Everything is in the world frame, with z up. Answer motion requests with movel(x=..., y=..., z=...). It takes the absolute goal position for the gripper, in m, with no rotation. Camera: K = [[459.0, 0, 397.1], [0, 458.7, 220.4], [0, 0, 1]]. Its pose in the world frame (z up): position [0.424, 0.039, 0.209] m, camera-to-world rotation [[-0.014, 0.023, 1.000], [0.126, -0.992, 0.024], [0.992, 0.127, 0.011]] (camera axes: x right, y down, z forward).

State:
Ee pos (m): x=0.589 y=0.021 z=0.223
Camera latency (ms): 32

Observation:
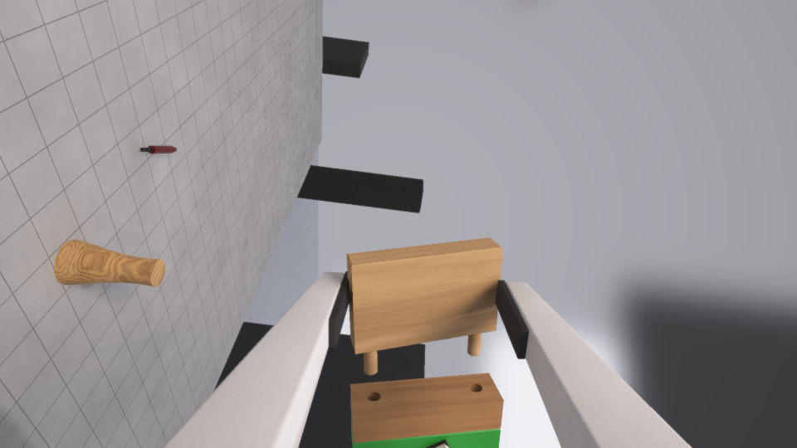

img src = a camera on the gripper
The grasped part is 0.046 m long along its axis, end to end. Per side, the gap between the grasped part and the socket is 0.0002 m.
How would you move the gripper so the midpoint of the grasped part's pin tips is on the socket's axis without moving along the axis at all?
movel(x=0.591, y=0.022, z=0.224)

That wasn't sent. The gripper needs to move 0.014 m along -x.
movel(x=0.575, y=0.021, z=0.223)
